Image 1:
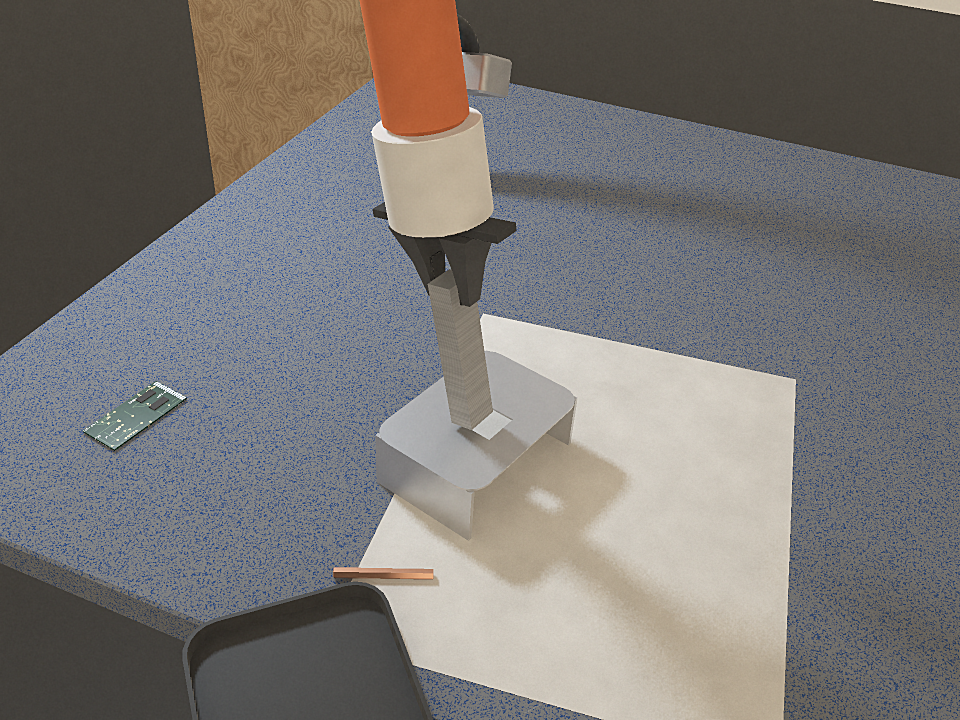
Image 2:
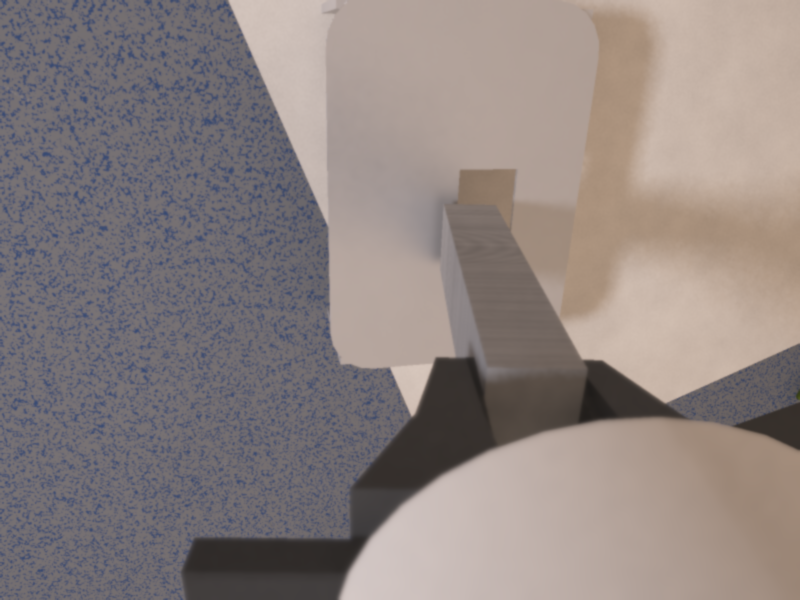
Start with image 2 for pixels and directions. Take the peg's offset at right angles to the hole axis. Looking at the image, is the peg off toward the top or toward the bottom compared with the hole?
It's off toward the bottom of the image.

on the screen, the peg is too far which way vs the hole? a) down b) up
a

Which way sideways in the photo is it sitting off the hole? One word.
left

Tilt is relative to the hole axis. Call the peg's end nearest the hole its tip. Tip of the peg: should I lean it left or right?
Left.

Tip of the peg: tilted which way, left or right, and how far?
11.9° to the right

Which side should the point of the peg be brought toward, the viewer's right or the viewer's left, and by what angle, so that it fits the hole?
The viewer's left, 11.9°
